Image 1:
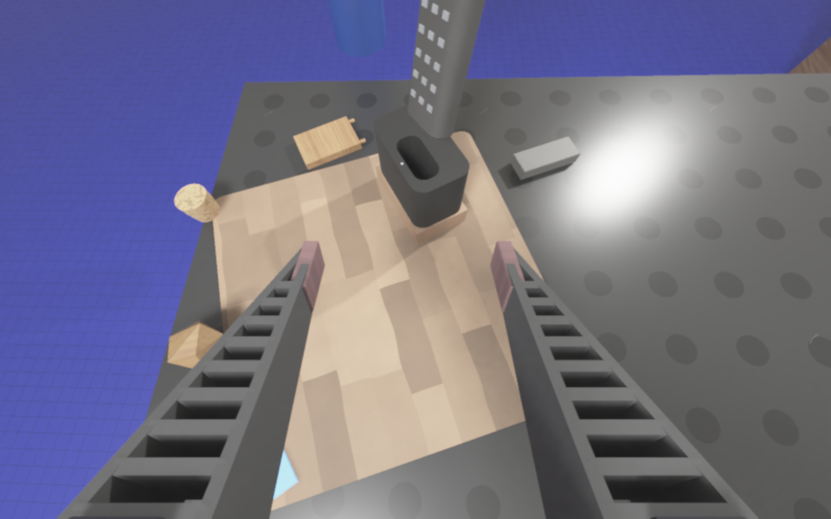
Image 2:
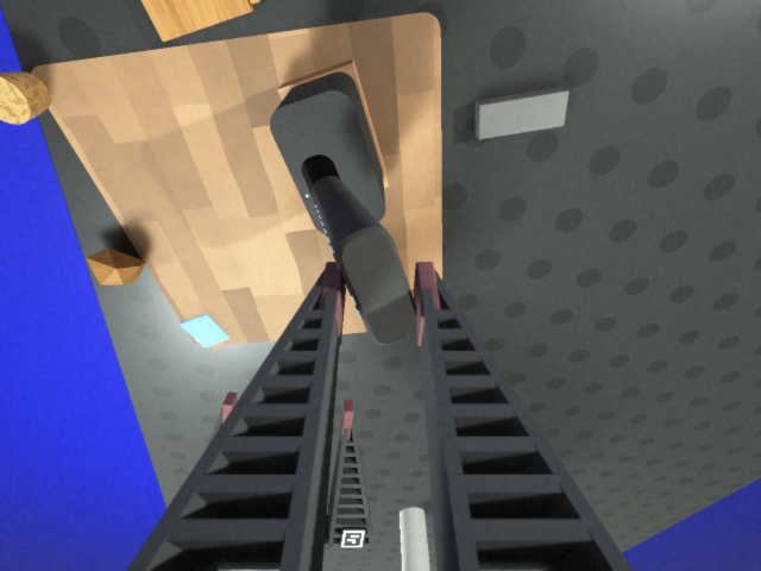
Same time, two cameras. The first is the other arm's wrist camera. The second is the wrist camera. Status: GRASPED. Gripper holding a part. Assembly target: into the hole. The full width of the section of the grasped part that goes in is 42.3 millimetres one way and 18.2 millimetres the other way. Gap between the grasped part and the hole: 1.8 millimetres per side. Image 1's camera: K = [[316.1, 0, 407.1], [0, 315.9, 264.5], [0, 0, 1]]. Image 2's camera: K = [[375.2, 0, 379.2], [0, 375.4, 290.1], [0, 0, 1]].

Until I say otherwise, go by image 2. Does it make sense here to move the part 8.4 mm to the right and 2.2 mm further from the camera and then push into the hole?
Not yet. That move goes the wrong way. Tilt the part's tail end 8° to the left and 17° further from the camera, pivoting on its tip. Shift the part 8.4 mm to the left and 2.2 mm further from the camera. Then slide it straight in.
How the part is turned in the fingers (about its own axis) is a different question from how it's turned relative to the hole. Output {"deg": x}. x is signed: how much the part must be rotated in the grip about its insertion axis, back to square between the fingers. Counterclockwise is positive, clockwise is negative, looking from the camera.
{"deg": -19}
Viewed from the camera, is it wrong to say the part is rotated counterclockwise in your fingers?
No
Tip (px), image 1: (429, 123)
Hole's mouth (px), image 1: (417, 157)
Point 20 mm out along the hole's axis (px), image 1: (417, 138)
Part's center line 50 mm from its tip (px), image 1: (443, 41)
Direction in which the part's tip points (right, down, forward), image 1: [-0.12, 0.61, 0.78]
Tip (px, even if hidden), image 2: (336, 212)
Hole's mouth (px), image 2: (326, 189)
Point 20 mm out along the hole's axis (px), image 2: (323, 203)
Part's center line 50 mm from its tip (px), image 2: (350, 236)
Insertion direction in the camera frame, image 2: [-0.02, -0.63, 0.77]
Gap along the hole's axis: 32.0 mm
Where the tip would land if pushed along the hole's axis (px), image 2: (340, 189)
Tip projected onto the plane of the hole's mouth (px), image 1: (428, 155)
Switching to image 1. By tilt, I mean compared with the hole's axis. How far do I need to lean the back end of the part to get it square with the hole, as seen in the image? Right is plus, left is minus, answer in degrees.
-8°
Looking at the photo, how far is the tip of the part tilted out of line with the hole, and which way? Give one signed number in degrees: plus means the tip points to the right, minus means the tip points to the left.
-8°
